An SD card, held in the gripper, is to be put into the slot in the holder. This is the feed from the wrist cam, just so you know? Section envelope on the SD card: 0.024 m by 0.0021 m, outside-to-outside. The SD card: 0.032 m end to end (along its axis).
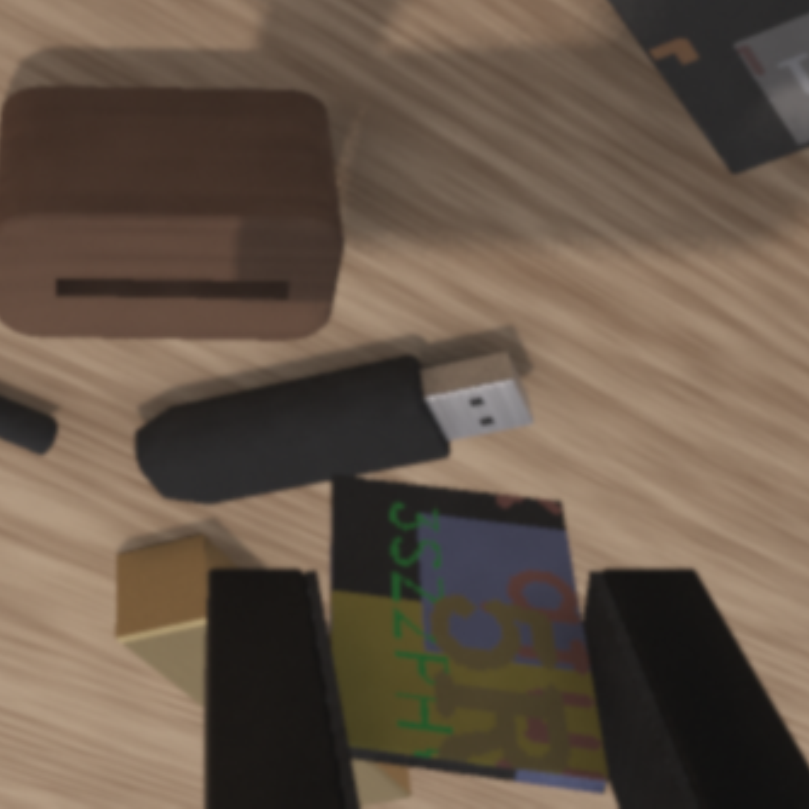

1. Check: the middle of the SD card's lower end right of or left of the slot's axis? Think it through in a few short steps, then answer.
Leading end at (444, 493), slot at (172, 289)
Gap along the axis ≈ 16.2 mm
Pushed straight in, it lands at (423, 359)
Its miss has a component of 243.1 px right
Scale that way ≈ 9.04 px/mm
Offset = 243.1 / 9.04 = 26.9 mm
Answer: Right
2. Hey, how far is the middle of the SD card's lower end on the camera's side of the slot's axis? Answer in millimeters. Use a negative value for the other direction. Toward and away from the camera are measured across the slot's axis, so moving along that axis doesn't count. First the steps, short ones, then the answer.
Leading end at (444, 493), slot at (172, 289)
Gap along the axis ≈ 16.2 mm
Pushed straight in, it lands at (423, 359)
Its miss has a component of 87.1 px away from the camera
Scale that way ≈ 5.03 px/mm
Offset = 87.1 / 5.03 = 17.3 mm
Answer: -17.3
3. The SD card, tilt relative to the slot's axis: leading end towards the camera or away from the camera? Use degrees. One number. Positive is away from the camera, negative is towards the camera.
17
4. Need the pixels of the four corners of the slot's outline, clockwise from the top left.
(55, 277), (290, 281), (287, 299), (55, 296)
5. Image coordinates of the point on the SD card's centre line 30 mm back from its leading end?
(465, 748)
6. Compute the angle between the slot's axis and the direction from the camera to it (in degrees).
56 deg
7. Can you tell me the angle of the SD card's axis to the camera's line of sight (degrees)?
46 deg
